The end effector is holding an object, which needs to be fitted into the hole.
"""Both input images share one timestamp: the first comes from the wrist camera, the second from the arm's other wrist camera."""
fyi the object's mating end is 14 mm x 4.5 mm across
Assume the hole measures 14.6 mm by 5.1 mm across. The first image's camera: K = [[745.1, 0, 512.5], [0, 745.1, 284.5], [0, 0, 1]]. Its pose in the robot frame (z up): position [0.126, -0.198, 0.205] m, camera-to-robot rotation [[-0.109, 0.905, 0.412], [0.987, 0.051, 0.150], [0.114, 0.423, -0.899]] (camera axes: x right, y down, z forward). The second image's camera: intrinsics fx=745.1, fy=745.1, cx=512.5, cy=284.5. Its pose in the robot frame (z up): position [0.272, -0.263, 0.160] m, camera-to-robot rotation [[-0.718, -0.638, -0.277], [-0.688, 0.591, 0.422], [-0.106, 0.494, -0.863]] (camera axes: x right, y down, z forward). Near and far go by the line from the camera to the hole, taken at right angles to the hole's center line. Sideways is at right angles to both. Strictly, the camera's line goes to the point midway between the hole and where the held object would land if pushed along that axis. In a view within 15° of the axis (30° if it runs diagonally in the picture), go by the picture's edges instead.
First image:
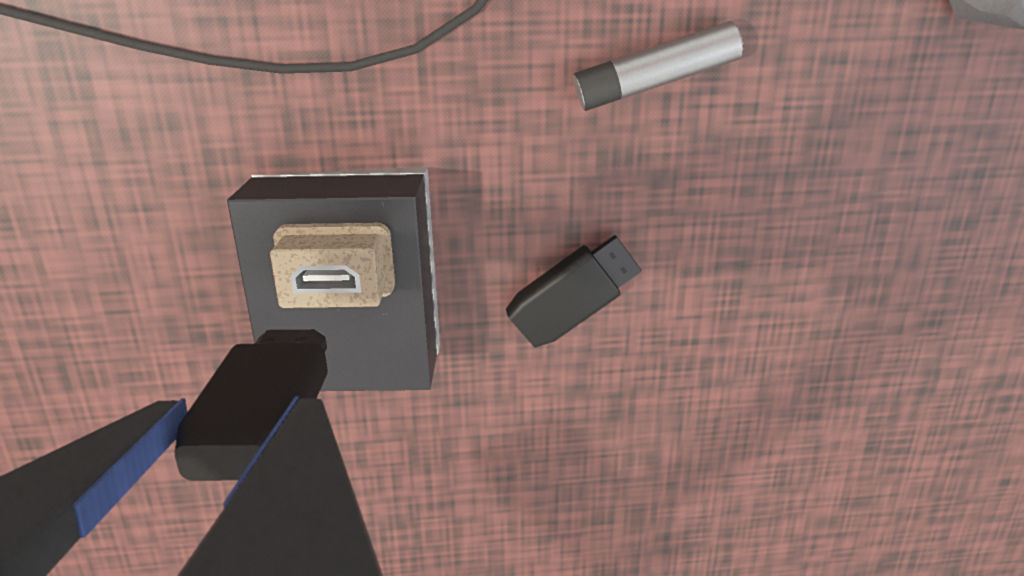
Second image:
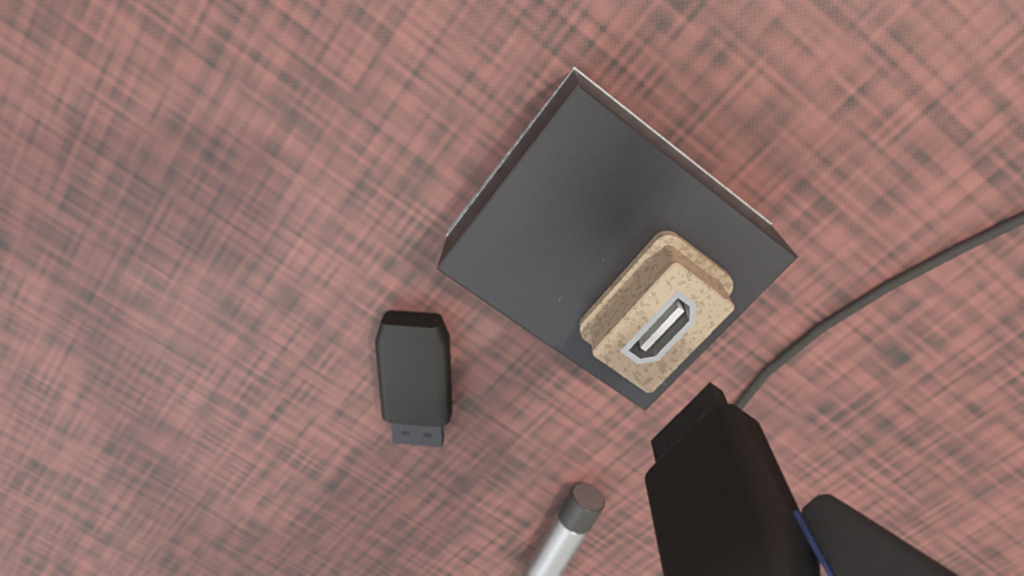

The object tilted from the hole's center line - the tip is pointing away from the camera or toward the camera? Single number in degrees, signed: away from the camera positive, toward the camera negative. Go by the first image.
0
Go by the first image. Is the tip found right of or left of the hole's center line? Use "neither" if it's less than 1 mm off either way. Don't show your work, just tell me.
neither
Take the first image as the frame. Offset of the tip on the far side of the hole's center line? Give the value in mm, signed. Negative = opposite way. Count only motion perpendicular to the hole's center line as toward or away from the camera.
0
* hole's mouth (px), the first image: (325, 279)
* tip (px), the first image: (292, 338)
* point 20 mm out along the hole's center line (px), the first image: (304, 317)
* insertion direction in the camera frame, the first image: [0.01, -0.43, 0.90]
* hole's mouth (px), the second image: (662, 331)
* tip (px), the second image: (690, 418)
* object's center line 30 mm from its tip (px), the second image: (734, 557)
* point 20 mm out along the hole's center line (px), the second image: (679, 386)
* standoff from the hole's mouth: 29 mm
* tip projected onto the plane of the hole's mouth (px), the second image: (662, 332)
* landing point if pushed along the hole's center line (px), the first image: (325, 279)
